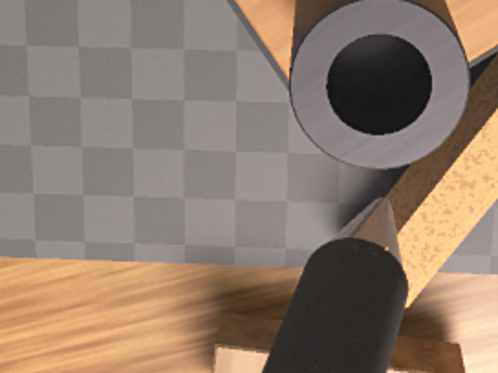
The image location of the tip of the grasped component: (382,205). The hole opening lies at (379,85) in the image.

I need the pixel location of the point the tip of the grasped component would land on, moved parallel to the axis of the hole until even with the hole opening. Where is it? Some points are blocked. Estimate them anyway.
(370,105)

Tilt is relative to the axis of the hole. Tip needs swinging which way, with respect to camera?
Away from the camera.

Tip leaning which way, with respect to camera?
Toward the camera.

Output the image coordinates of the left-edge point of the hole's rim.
(326,92)

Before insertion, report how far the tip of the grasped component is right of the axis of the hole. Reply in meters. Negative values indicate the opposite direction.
-0.0017

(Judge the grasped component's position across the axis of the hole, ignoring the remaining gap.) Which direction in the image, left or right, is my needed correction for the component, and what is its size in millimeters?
Right, 1.7 mm

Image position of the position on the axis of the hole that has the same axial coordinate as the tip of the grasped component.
(392,180)

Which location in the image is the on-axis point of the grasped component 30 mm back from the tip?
(337,336)

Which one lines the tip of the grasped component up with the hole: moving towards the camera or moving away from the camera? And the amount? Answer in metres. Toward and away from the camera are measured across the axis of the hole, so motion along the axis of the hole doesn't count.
towards, 0.0032 m

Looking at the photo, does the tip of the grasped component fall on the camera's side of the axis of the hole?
no

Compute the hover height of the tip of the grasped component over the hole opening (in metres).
0.0447 m
